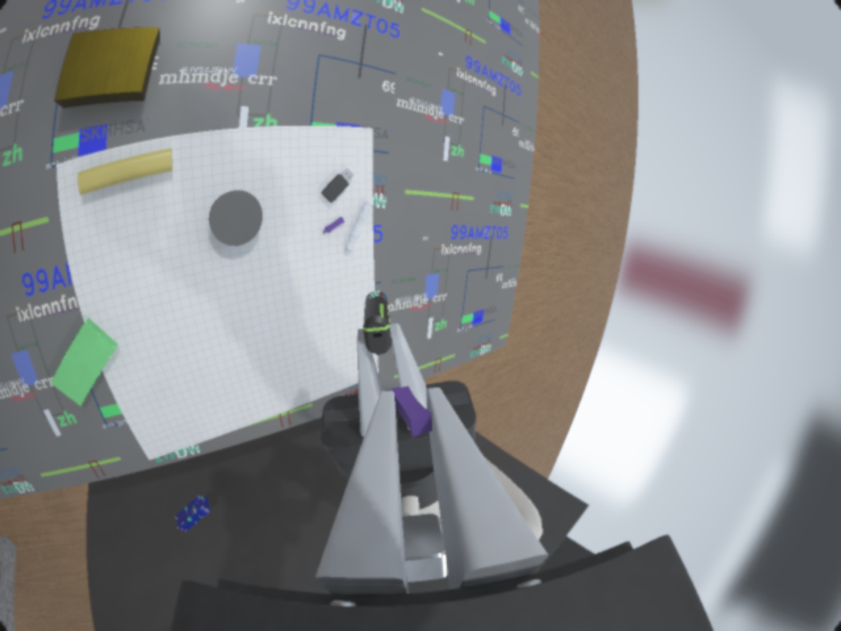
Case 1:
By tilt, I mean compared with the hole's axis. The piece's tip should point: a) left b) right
b
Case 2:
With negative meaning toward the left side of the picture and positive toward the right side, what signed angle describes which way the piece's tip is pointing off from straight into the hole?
-15°
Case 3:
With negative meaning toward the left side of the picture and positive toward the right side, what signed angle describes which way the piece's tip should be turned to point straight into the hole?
+15°
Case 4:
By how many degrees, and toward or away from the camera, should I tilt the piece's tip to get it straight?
13 degrees, toward the camera.
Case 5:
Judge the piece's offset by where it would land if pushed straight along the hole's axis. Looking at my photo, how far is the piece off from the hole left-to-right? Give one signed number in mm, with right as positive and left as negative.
+6.6 mm
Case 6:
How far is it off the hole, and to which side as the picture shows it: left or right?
6.6 mm to the right
